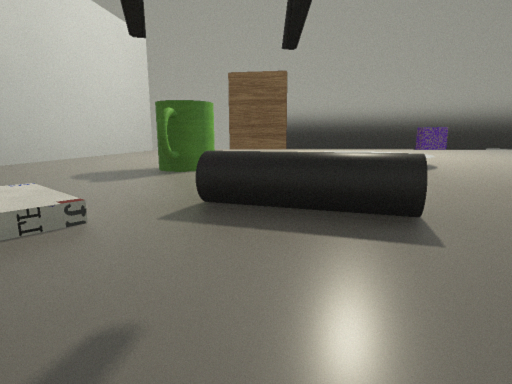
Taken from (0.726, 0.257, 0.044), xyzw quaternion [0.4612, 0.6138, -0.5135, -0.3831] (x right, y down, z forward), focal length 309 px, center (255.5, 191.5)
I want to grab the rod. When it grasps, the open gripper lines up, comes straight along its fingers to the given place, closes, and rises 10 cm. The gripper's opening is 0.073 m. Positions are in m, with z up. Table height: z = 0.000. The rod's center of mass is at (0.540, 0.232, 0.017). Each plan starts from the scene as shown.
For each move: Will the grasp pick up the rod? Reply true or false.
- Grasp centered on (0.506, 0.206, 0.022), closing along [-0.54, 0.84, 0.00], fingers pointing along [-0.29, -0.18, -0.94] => false
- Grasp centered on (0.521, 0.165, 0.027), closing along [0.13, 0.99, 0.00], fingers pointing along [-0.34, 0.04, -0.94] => false
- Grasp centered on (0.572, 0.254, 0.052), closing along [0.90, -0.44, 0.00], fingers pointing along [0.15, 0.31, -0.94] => false
